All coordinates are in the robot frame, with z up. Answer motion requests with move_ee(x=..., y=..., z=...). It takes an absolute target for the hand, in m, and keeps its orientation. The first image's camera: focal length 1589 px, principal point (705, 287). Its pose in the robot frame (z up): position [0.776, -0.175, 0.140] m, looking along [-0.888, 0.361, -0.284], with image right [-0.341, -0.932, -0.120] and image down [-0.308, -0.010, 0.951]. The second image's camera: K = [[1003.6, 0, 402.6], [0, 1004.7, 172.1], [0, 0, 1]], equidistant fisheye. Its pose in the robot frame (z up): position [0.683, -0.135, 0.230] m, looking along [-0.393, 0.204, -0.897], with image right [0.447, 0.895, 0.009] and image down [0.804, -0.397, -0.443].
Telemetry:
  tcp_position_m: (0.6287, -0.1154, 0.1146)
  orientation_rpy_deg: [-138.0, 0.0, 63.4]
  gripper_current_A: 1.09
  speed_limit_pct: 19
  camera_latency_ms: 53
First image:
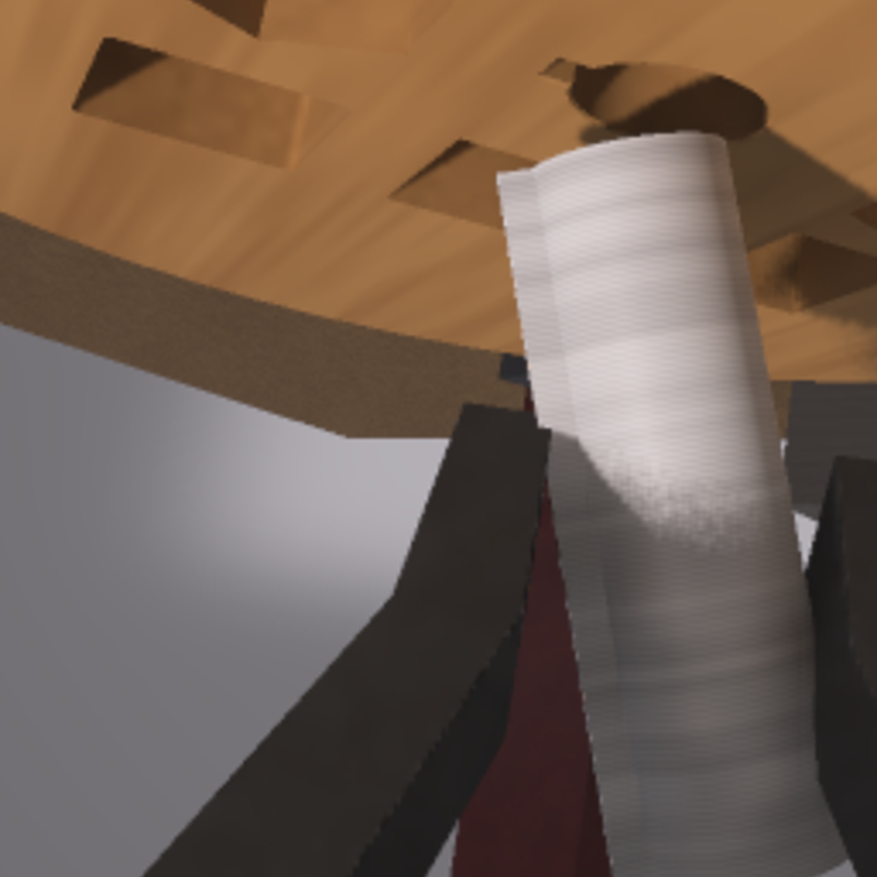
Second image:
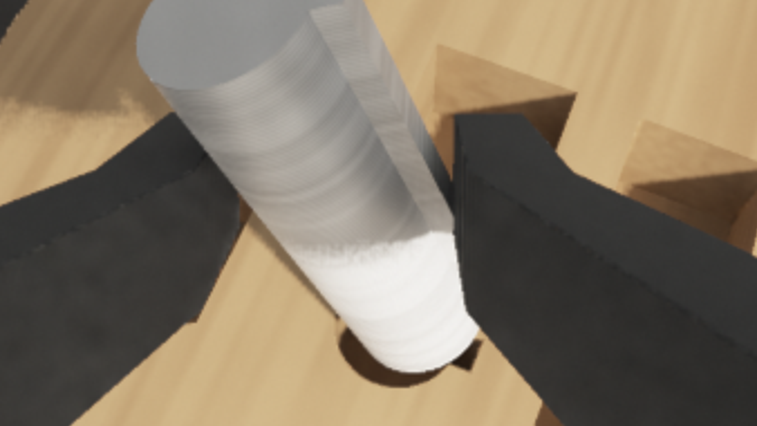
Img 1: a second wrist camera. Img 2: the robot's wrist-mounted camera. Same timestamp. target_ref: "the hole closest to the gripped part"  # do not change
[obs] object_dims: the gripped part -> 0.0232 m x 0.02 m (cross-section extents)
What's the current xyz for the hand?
(0.6287, -0.1154, 0.1146)
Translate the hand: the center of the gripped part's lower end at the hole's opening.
move_ee(x=0.6272, y=-0.1186, z=0.1084)
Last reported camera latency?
53 ms
